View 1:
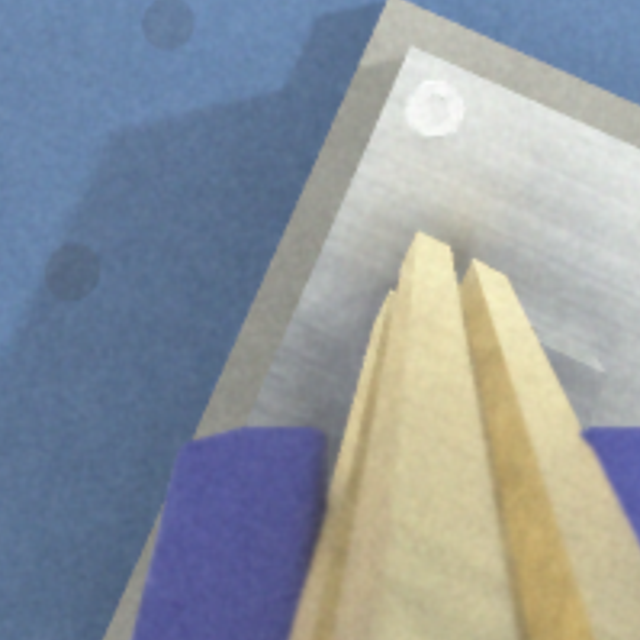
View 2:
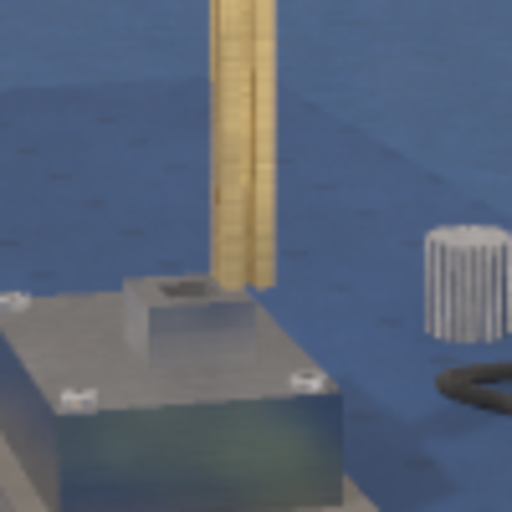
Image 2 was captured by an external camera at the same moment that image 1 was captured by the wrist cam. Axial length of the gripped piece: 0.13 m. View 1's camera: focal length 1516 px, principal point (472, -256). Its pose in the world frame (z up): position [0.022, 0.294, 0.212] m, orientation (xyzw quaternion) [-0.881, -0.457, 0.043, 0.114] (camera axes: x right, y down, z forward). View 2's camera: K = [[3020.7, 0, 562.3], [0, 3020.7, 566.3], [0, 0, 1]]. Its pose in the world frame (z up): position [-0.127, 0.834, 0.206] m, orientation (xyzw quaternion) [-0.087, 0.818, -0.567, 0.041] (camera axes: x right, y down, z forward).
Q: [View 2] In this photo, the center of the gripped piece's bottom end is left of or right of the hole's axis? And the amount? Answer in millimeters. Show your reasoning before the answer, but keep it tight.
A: Tip at (243, 282), hole at (188, 289)
Gap along the axis ≈ 3.9 mm
Pushed straight in, it lands at (243, 301)
Its miss has a component of 55.2 px right
Scale that way ≈ 5.13 px/mm
Offset = 55.2 / 5.13 = 10.8 mm
So: Right, 10.8 mm

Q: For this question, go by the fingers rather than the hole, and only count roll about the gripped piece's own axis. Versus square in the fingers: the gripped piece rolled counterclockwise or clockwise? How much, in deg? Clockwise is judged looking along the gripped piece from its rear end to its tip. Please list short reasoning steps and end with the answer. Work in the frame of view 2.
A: Across its tip, its midline runs from (218, 283) to (268, 280)
Square in the fingers, that would run from (223, 286) to (263, 278)
So it's rolled about 26° clockwise
So: Clockwise, 26°

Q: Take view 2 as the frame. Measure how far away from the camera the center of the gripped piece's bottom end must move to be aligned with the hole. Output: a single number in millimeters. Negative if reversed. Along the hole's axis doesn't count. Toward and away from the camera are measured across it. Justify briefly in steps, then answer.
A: Tip at (243, 282), hole at (188, 289)
Gap along the axis ≈ 3.9 mm
Pushed straight in, it lands at (243, 301)
Its miss has a component of 11.6 px toward the camera
Scale that way ≈ 1.38 px/mm
Offset = 11.6 / 1.38 = 8.4 mm
So: 8.4
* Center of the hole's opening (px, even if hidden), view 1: (472, 432)
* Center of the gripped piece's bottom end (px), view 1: (440, 299)
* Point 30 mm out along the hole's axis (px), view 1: (482, 504)
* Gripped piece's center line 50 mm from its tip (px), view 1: (445, 381)
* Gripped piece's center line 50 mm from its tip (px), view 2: (242, 25)
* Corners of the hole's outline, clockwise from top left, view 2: (156, 284), (208, 281), (221, 294), (168, 298)
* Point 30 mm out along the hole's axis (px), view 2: (186, 139)
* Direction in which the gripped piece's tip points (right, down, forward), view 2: [-0.03, 0.94, 0.35]
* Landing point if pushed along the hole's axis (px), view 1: (439, 295)
